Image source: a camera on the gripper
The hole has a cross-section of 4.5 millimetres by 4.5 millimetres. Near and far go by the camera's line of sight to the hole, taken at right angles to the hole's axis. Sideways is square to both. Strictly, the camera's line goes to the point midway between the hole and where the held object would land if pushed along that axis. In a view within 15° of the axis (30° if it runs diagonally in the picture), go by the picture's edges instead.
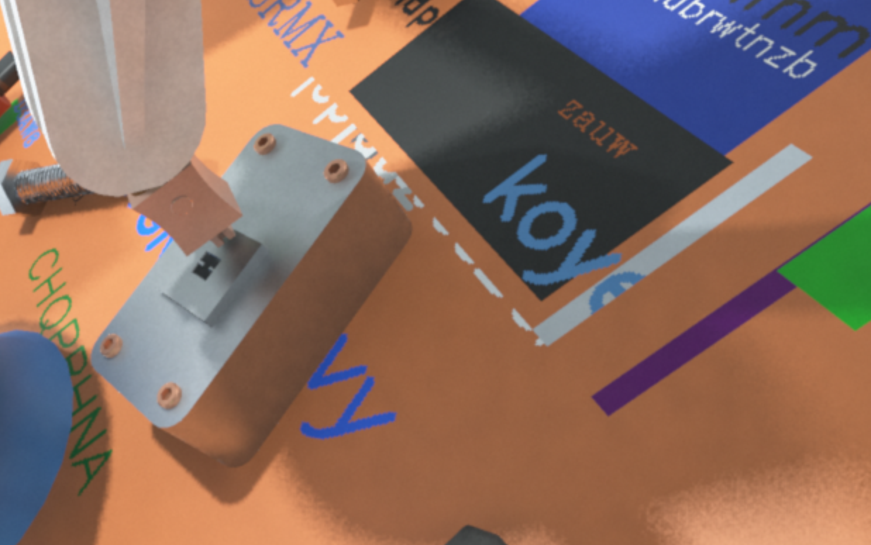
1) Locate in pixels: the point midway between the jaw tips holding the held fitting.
[124, 166]
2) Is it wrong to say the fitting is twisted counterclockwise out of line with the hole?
Yes
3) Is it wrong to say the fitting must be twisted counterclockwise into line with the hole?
No
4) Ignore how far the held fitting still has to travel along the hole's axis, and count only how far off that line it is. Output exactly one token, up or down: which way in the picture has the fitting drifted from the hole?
up
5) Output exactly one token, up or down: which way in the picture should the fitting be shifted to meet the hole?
down
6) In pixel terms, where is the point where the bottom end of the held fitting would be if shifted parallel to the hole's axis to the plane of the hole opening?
[227, 238]
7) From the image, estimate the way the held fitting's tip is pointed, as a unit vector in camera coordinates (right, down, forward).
[0.51, 0.49, 0.71]
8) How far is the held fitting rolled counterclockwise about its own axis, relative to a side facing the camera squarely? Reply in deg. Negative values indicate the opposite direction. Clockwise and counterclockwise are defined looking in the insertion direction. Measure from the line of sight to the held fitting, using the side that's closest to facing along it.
-15.5
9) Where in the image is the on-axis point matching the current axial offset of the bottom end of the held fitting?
[202, 262]
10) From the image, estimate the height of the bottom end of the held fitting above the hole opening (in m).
0.0011 m
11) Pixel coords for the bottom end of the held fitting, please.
[224, 234]
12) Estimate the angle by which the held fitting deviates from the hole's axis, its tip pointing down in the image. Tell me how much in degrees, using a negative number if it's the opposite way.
0.0
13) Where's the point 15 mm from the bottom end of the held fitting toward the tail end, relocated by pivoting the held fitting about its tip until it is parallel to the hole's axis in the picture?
[175, 188]
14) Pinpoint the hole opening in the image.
[205, 265]
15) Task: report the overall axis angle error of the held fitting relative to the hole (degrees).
0.0°
